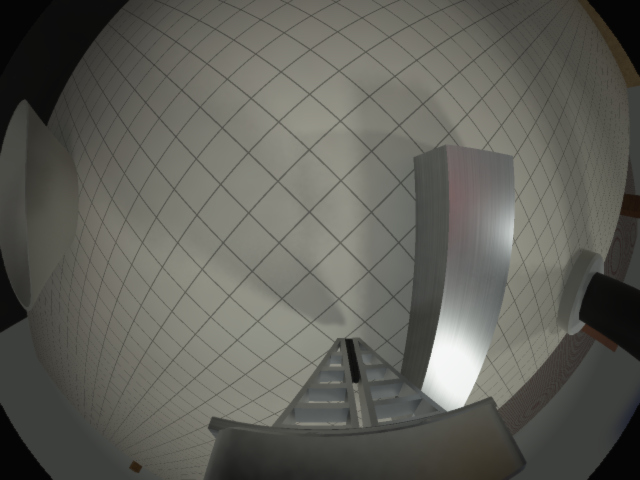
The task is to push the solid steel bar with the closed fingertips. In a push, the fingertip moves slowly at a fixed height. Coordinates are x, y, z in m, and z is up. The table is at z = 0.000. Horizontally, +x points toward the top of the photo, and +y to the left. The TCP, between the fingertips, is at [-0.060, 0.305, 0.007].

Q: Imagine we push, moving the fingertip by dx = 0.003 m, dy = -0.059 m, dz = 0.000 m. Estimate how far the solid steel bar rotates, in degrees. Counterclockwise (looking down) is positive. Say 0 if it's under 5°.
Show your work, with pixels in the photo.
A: The push goes from [348, 340] to [447, 325].
In the photo, it goes mostly right.
The center of mass is at [449, 334]. Projected to the push's height, it's at [442, 326].
The push's line passes through the center of mass.
Pushing right, through the center of mass, slides it with almost no turn.
Answer: 0
